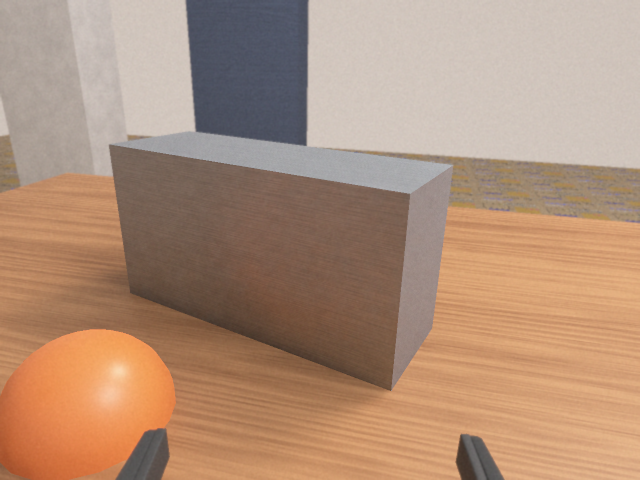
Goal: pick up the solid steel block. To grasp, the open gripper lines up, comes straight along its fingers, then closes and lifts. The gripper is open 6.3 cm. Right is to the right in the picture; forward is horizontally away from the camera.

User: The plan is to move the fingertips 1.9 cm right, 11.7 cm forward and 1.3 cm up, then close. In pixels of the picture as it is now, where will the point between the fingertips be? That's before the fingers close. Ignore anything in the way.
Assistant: (360, 217)

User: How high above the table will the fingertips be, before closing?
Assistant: 7.6 cm

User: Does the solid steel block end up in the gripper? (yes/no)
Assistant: no

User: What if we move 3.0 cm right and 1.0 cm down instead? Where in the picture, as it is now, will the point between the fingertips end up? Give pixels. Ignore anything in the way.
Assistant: (443, 479)

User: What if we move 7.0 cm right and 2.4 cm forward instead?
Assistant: (576, 378)

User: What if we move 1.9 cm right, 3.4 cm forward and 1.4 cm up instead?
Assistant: (384, 310)

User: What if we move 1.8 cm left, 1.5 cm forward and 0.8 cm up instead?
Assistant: (241, 370)

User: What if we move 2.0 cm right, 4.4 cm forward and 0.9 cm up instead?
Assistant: (381, 307)

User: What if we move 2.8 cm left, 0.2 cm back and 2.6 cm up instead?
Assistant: (167, 345)

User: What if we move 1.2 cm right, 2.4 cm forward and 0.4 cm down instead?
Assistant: (359, 385)

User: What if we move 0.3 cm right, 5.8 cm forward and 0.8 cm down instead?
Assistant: (323, 331)
